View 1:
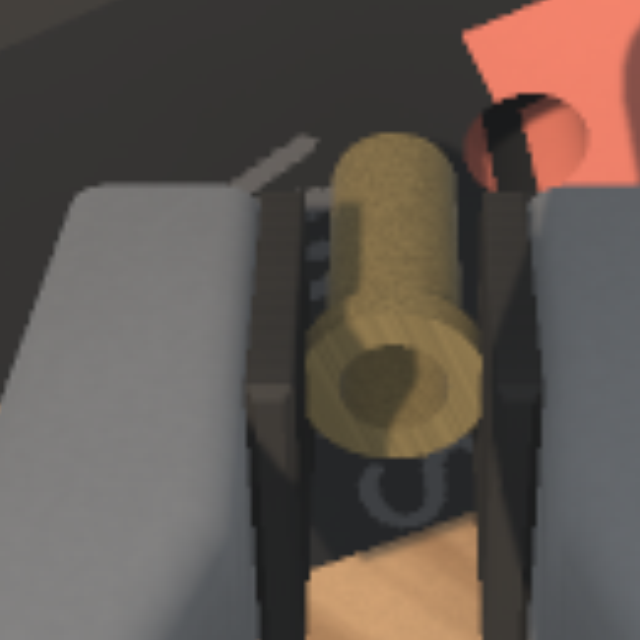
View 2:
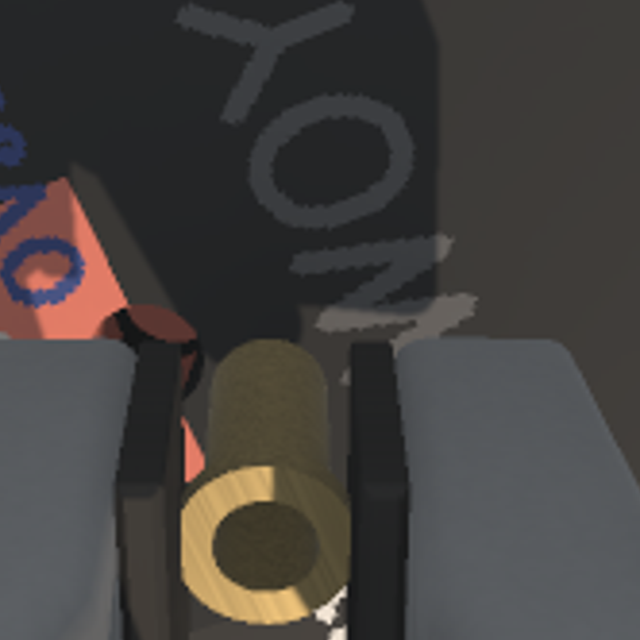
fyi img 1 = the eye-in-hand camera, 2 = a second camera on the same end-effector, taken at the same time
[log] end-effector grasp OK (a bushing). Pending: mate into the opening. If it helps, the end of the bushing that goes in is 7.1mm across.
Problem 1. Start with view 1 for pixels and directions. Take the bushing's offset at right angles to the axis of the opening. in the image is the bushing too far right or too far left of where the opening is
too far left
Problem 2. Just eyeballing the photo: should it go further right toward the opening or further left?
It should go further right.
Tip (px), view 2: x=269, y=391
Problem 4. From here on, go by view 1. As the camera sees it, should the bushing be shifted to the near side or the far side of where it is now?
the far side
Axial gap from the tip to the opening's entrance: 3.7 mm
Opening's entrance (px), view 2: x=146, y=358
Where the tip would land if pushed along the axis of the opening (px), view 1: x=388, y=147
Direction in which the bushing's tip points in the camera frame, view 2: [0.00, -0.52, 0.85]
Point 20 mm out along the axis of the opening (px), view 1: x=578, y=372
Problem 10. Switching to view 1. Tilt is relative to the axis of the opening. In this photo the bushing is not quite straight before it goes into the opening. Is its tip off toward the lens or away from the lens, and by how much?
Away from the lens, 4°
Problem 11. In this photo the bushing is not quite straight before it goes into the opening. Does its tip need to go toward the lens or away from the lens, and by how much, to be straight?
Toward the lens, 4°
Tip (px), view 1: x=393, y=185
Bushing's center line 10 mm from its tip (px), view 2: x=267, y=471
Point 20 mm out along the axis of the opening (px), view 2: x=86, y=503
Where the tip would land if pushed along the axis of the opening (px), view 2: x=274, y=368
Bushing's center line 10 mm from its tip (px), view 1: x=393, y=291
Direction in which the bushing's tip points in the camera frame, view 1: [0.00, -0.64, 0.77]
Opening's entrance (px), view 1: x=526, y=145
